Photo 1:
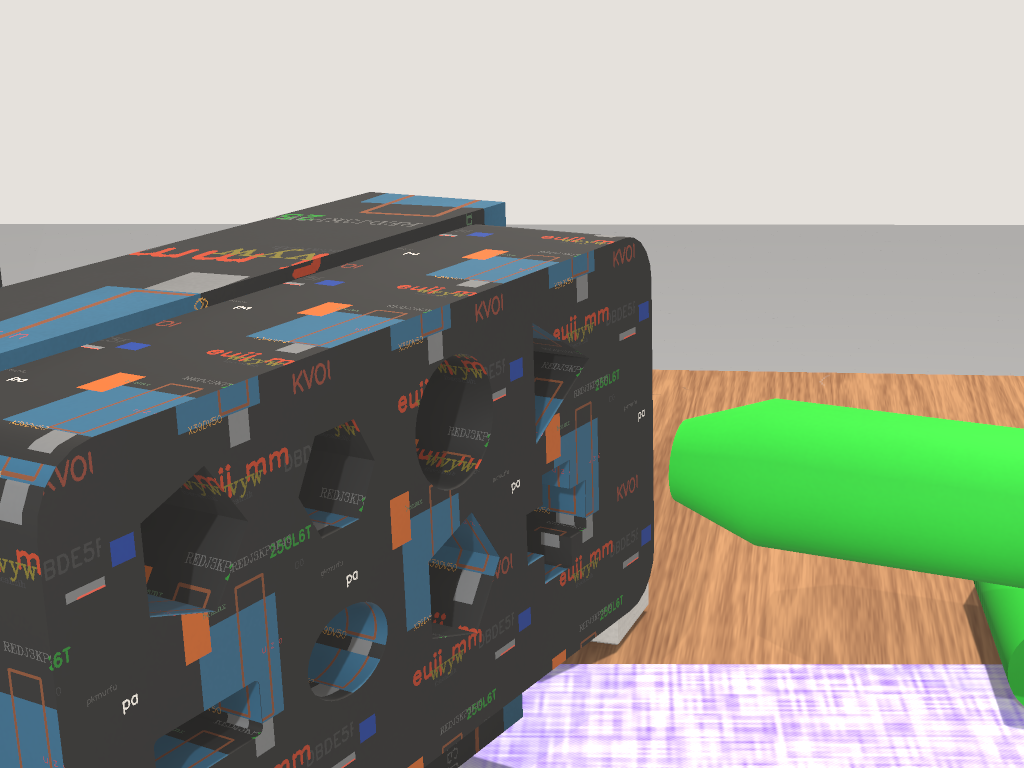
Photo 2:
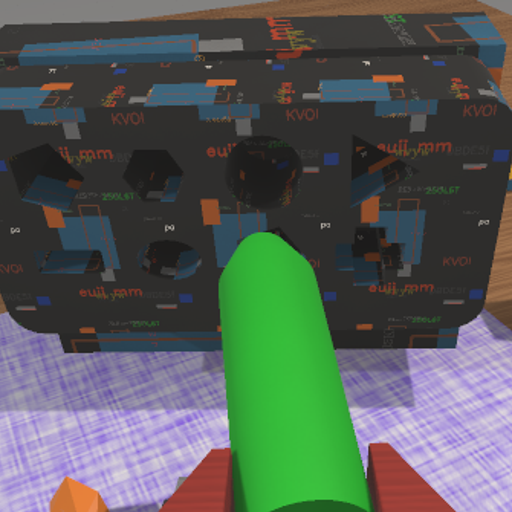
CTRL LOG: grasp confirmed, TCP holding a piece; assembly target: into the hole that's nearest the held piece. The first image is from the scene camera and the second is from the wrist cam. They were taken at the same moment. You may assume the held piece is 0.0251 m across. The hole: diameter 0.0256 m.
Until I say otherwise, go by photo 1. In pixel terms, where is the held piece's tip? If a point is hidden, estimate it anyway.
[682, 460]

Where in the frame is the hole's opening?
[455, 422]

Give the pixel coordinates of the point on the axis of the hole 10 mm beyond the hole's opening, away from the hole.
[501, 429]

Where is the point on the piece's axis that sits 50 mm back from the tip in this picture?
[980, 502]

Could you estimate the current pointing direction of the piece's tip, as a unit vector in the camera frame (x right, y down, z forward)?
[-0.91, -0.12, 0.39]

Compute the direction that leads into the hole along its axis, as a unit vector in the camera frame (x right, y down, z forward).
[-0.84, -0.12, 0.52]

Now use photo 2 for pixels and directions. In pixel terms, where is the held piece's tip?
[262, 254]

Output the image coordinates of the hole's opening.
[263, 174]

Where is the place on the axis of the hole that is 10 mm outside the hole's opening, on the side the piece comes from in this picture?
[262, 189]

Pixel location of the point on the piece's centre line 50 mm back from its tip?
[283, 383]

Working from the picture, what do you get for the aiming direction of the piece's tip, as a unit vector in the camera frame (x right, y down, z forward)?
[-0.13, -0.68, 0.72]

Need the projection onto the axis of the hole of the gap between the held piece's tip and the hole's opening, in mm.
46 mm

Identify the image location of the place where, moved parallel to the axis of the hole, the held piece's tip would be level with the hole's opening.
[269, 177]

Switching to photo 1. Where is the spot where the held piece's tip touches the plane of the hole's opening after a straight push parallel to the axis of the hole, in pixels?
[461, 424]

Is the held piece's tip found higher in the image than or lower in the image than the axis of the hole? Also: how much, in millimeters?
0 mm

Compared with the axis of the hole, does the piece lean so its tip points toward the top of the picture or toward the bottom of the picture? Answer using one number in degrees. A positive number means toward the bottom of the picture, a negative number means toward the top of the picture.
1

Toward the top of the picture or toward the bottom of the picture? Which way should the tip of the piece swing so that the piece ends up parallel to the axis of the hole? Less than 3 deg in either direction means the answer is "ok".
ok

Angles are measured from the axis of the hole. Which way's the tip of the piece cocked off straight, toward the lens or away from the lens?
Toward

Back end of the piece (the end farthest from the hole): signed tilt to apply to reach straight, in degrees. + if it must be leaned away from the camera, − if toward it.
-8°

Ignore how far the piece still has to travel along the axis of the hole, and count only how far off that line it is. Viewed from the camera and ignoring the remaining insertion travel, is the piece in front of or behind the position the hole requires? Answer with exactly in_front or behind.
behind

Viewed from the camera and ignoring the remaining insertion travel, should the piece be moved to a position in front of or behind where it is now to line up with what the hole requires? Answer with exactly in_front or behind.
in_front

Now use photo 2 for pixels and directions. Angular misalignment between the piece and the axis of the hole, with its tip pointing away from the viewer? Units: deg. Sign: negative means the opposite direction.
-1

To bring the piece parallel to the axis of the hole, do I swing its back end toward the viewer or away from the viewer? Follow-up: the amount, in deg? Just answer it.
toward, 1 deg
